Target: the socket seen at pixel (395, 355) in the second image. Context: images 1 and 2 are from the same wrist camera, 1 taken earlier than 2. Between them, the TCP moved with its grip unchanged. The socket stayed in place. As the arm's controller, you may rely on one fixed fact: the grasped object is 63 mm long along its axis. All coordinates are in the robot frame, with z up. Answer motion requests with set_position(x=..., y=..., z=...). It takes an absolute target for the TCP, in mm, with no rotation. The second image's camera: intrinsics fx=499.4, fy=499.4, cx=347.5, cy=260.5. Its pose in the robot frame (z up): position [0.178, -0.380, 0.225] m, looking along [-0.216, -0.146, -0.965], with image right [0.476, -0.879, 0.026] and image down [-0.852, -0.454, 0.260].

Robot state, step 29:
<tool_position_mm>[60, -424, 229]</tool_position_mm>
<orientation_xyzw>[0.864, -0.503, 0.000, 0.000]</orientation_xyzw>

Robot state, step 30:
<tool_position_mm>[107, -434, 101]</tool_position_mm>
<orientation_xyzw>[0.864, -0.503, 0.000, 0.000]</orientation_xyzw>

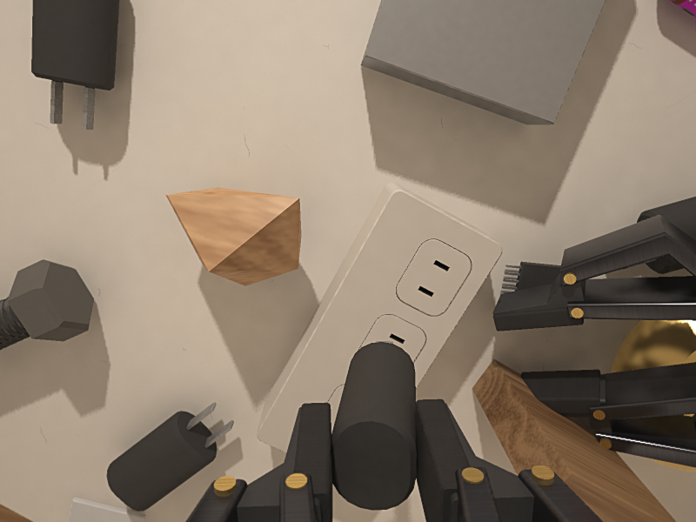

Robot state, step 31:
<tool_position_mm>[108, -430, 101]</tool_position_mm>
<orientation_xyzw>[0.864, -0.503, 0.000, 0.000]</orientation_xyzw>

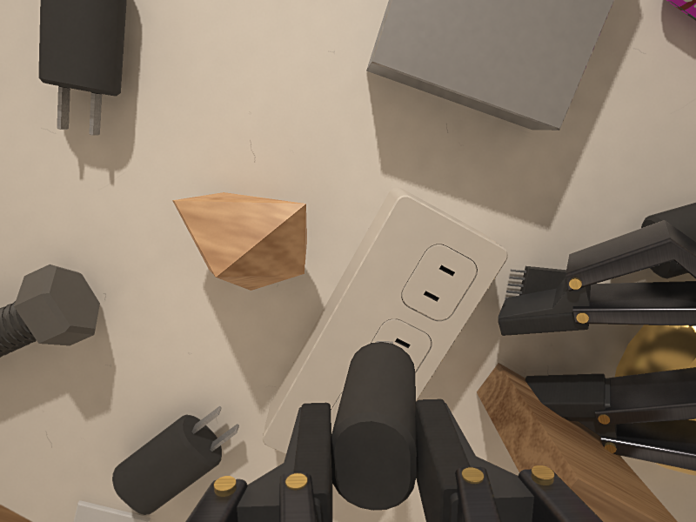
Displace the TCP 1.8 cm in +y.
set_position(x=108, y=-412, z=101)
